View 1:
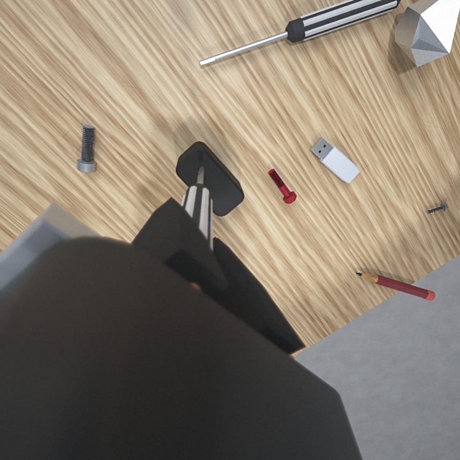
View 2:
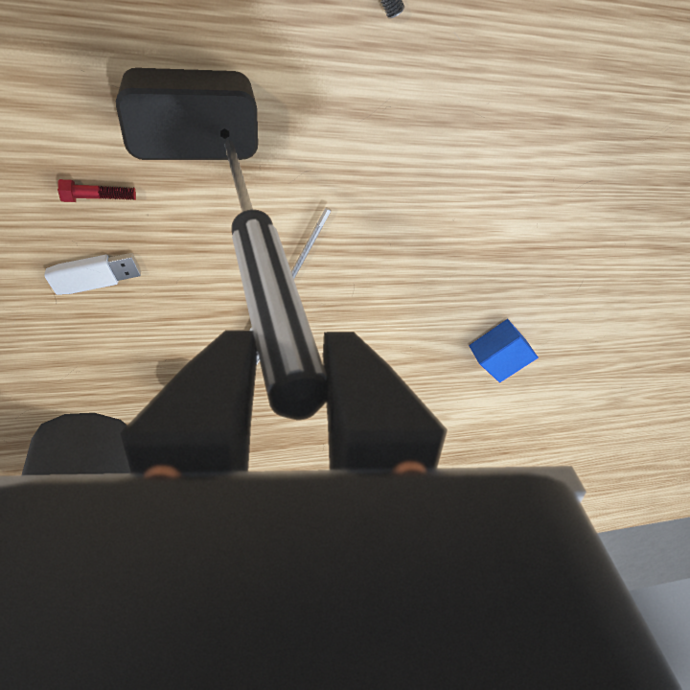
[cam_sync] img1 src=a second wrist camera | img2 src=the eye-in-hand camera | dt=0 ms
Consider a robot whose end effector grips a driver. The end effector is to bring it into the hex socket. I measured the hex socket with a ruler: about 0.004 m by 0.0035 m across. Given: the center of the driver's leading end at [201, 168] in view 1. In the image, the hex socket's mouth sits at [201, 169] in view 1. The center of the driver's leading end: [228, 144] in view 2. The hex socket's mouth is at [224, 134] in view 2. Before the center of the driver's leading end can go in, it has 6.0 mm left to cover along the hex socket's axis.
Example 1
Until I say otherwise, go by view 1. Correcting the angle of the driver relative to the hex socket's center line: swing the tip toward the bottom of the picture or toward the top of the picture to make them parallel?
up

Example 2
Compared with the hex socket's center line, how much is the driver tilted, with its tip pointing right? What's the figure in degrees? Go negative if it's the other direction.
2.1

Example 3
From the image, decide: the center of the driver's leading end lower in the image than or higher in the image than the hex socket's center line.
higher

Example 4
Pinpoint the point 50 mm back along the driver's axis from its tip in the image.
[199, 188]

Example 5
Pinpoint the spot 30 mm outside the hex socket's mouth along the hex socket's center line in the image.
[201, 181]

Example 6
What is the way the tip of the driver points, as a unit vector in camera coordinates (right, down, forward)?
[-0.05, -0.38, 0.92]

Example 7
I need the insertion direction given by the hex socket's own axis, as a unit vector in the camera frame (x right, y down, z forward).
[-0.09, -0.42, 0.90]

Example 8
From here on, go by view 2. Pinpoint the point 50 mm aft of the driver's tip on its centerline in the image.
[246, 206]

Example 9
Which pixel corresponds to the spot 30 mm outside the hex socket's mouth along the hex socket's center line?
[229, 167]

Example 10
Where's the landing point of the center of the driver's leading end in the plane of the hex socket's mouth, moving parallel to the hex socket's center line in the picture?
[227, 137]

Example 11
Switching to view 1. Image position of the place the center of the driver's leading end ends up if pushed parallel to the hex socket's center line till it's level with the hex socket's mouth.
[201, 166]
